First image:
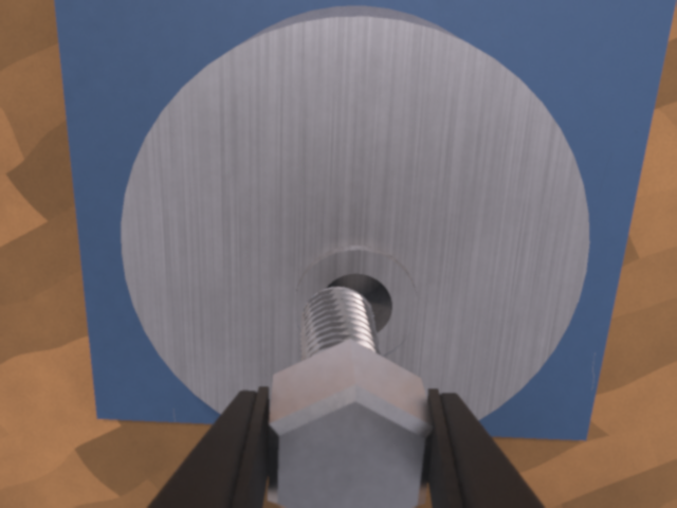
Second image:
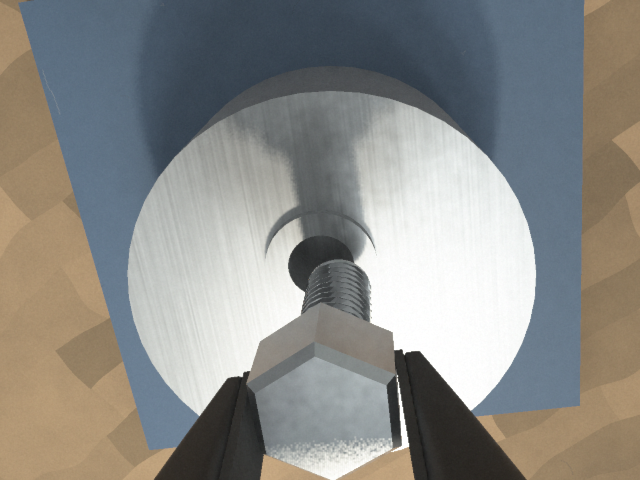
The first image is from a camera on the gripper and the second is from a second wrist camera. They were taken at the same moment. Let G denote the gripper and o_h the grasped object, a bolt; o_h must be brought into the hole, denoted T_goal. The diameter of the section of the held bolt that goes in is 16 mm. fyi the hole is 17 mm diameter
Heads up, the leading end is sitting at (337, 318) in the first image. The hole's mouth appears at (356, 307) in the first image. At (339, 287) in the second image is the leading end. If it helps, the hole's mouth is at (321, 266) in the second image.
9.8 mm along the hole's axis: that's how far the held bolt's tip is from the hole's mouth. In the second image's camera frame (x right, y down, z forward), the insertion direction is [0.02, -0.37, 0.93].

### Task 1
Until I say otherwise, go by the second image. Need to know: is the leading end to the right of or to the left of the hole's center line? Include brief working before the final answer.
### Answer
Leading end at (339, 287), hole at (321, 266)
Gap along the axis ≈ 9.8 mm
Pushed straight in, it lands at (338, 271)
Its miss has a component of 17.6 px right
Scale that way ≈ 3.92 px/mm
Offset = 17.6 / 3.92 = 4.5 mm
So: Right
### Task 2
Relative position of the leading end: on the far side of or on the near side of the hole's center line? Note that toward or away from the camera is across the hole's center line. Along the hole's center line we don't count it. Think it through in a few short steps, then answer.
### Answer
The second image: leading end at (339, 287), hole at (321, 266)
The first image: leading end at (337, 318), hole at (356, 307)
Let g be the gap along the axis, d the offset away from the second image's camera, and s the offset to the right in the second image
s ≈ 4.5 mm
In the second image it looks 5.0 mm out along the axis: 0.4 g + 0.91 d - 0.03 s = 5.0
In the first image it looks 2.3 mm out along the axis: 0.44 g - 0.88 d - 0.18 s = 2.3
Solving: g = 9.8 mm, d = 1.3 mm
So: Far side
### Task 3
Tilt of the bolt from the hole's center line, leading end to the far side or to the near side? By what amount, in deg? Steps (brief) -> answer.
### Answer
Leading end at (339, 287)
50 mm back along its center line: (324, 418)
If it were straight, that would be at (342, 417)
The difference has a component of 1.0 px to the far side
At about 4.93 px/mm, that's 1.0 / 4.93 = 0.2 mm
Its back end leans asin(0.2 / 50) = 0° that way
So: 0 degrees
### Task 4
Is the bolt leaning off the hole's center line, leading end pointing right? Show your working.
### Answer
Leading end at (339, 287)
50 mm back along its center line: (324, 418)
If it were straight, that would be at (342, 417)
The difference has a component of 17.4 px left
At about 5.96 px/mm, that's 17.4 / 5.96 = 2.9 mm
Its back end leans asin(2.9 / 50) = 3° that way, so its leading end points right
So: Yes
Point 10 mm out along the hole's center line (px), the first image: (356, 327)
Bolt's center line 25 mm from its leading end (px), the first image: (342, 379)
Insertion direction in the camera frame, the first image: [0.02, -0.37, 0.93]
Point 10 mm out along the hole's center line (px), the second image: (320, 283)
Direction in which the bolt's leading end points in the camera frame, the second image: [0.08, -0.37, 0.93]
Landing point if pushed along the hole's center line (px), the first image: (338, 298)
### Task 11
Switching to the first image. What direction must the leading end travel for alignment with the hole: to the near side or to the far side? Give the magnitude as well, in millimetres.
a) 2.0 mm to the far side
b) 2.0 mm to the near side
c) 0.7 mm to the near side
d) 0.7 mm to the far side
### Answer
a
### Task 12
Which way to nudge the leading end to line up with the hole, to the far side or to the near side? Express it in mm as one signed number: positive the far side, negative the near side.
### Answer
+2.0
